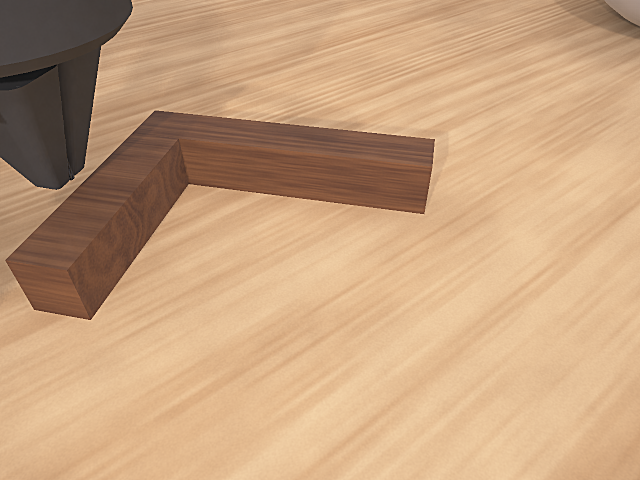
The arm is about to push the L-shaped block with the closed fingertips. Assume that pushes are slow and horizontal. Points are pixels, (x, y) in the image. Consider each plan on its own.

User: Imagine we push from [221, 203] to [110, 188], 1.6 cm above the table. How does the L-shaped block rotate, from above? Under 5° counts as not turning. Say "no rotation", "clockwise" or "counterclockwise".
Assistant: clockwise

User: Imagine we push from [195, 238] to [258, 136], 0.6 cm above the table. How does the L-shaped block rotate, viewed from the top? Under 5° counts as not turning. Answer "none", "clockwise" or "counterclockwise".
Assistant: none

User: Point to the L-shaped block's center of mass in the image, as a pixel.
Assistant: [223, 179]

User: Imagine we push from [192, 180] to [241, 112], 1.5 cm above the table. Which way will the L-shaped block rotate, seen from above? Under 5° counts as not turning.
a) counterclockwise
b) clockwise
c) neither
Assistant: b

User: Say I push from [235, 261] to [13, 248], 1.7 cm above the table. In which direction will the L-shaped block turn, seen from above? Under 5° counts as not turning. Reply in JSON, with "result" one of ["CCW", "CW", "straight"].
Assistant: {"result": "CW"}

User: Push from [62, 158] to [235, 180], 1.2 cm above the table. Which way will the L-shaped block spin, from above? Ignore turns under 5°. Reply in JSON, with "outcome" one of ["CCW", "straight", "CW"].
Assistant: {"outcome": "straight"}

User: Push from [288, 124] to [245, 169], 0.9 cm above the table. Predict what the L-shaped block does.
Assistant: It slides along with almost no turn.

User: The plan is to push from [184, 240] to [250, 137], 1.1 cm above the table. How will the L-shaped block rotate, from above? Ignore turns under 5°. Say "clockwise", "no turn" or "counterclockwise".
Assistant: no turn

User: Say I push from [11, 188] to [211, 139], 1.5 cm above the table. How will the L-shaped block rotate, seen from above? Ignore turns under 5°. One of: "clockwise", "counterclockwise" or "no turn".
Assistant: clockwise

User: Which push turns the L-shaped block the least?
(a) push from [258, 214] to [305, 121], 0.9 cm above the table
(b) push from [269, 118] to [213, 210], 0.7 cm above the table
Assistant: (b)
